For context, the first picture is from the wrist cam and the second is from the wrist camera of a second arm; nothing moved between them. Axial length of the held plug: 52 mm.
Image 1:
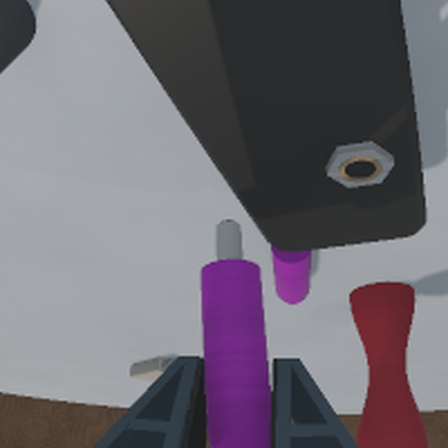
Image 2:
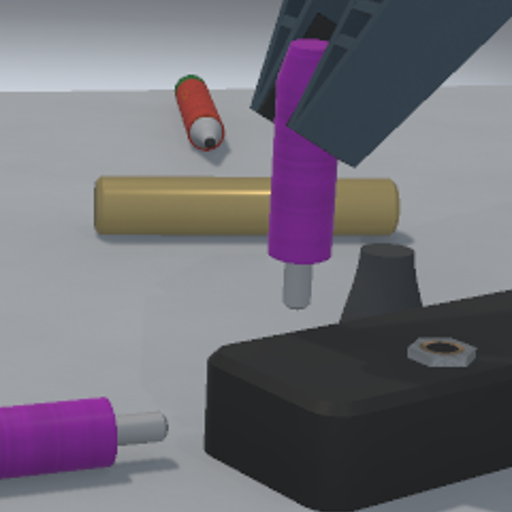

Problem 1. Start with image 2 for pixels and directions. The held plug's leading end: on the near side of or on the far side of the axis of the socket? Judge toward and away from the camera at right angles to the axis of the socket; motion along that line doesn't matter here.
Far side
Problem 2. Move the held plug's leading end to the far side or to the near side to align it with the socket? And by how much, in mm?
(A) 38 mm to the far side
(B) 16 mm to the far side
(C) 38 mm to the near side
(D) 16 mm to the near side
D
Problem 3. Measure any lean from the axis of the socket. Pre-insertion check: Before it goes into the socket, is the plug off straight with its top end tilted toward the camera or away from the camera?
Its top end is tilted 6° toward the camera.
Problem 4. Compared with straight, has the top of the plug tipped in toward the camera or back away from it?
It has tipped 6 degrees in toward the camera.
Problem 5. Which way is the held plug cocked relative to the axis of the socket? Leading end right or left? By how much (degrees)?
Left, 1°
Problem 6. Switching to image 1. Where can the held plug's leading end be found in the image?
(228, 224)
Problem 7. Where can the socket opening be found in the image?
(360, 169)
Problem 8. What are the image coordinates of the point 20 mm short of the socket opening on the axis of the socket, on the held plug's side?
(368, 266)
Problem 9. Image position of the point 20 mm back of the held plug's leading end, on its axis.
(232, 312)
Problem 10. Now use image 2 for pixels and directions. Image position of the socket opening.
(442, 347)
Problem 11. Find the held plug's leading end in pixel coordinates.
(296, 306)
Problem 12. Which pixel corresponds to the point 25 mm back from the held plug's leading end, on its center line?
(303, 183)
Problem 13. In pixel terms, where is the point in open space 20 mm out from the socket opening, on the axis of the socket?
(449, 243)
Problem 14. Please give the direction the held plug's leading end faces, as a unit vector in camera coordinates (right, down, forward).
[-0.06, 0.96, 0.27]
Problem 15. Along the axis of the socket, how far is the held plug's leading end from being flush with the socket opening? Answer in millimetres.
2 mm
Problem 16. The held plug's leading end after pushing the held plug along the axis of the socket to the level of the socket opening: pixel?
(295, 313)
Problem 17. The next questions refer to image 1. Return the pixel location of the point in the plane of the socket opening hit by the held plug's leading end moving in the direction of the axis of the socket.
(228, 217)
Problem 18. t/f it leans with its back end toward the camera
false
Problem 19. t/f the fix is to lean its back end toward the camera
true
